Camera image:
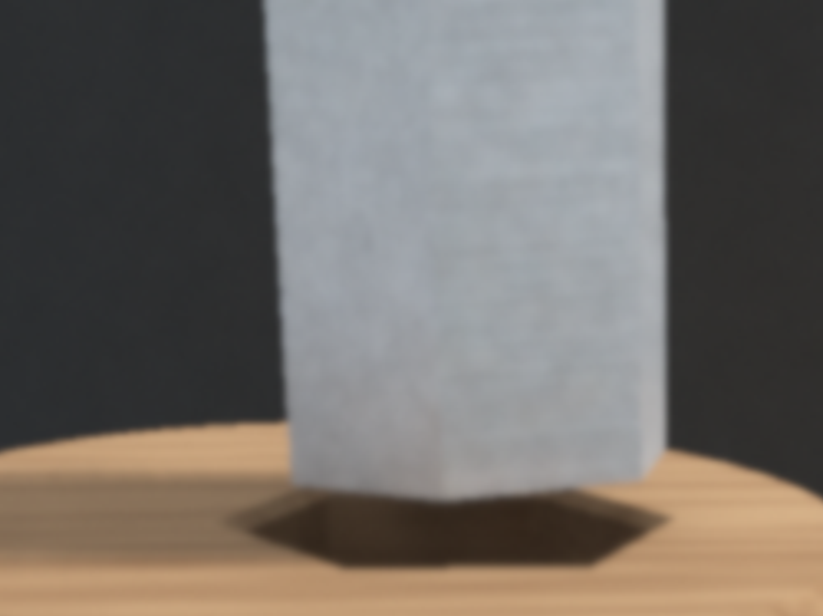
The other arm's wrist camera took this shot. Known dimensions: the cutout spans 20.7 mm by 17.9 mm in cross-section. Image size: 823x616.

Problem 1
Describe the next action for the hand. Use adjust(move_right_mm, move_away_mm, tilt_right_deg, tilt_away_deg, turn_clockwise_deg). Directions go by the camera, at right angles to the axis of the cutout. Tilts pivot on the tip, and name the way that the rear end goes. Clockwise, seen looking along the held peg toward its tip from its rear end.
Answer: adjust(-1.6, -1.3, 3, -3, 13)
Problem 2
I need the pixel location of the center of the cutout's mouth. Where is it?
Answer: (447, 520)
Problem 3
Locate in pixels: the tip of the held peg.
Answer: (482, 466)
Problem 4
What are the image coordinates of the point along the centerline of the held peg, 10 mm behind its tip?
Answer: (475, 252)
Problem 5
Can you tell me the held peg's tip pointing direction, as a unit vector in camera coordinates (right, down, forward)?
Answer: [0.05, 0.94, 0.33]
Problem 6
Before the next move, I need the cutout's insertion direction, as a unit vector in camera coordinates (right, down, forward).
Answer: [0.00, 0.92, 0.39]
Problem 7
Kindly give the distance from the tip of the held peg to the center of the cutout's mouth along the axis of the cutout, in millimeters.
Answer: 2.3
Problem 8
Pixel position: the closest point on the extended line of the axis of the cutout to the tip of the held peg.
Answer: (448, 471)
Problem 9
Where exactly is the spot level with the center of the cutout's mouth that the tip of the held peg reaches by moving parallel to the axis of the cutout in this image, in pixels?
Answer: (480, 514)
